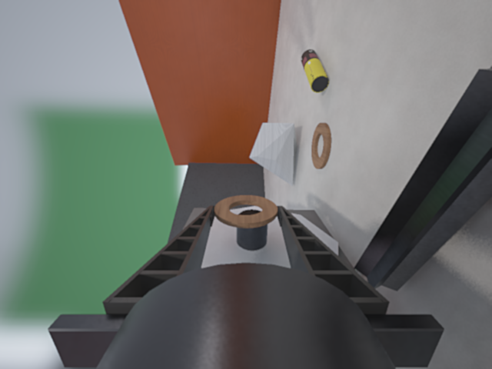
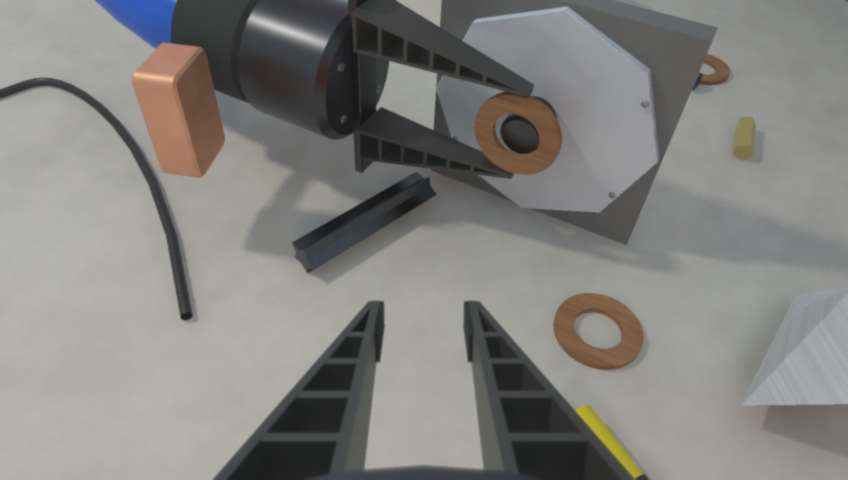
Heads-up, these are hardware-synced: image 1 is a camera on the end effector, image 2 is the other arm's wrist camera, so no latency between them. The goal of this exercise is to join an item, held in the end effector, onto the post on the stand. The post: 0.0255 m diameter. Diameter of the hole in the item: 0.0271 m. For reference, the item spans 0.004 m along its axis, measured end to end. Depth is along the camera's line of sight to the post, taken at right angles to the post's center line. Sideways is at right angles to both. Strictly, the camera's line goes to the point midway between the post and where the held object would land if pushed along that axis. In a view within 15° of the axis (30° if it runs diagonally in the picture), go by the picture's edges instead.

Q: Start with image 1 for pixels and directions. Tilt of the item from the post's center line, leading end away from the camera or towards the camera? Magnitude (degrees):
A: 0 degrees
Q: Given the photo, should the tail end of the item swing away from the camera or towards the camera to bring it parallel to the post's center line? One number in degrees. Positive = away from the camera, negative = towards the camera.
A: 0
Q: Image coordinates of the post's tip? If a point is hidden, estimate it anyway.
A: (252,215)
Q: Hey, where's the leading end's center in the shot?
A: (246,211)
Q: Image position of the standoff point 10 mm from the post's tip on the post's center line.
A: (252,203)
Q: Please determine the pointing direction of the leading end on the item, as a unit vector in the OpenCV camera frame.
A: [0.00, 0.94, 0.34]
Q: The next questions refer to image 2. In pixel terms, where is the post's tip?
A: (519,137)
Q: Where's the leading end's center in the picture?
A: (518,132)
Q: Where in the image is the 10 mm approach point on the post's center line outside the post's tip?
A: (512,147)
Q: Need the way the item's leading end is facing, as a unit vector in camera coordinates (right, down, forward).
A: [0.48, -0.62, 0.63]
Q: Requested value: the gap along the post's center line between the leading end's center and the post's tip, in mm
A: 3.1 mm
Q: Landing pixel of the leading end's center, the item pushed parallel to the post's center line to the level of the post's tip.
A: (520,129)
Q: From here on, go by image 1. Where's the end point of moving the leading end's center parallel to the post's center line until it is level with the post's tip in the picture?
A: (245,215)
